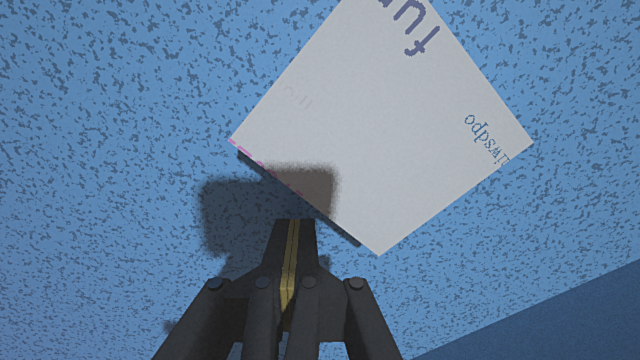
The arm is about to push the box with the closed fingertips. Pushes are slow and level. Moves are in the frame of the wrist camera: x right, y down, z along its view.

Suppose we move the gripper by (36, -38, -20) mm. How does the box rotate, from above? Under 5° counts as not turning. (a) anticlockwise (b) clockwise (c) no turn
a
